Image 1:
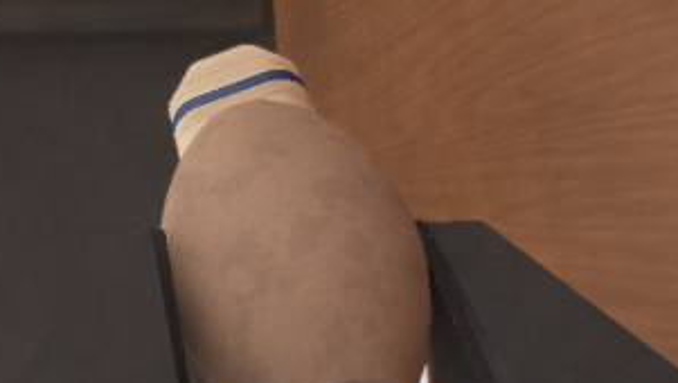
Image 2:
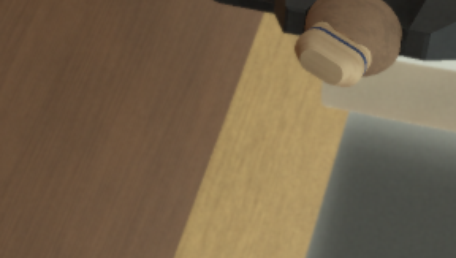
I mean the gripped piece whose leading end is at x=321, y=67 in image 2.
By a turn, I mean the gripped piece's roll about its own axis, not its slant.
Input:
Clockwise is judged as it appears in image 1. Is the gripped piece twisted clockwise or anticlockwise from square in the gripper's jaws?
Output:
anticlockwise
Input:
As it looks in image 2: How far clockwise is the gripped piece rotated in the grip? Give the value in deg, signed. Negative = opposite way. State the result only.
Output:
+21
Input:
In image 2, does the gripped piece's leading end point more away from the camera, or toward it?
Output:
toward
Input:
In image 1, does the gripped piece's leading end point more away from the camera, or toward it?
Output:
away
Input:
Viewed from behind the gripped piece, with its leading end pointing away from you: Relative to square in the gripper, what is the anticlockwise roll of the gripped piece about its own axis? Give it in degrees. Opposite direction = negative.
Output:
+21
